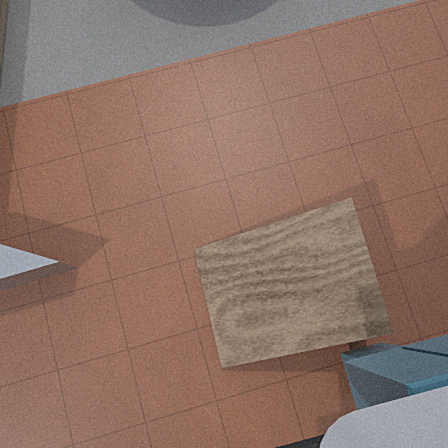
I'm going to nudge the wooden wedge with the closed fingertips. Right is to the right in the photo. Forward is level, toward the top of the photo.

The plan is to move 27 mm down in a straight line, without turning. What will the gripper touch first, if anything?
The table
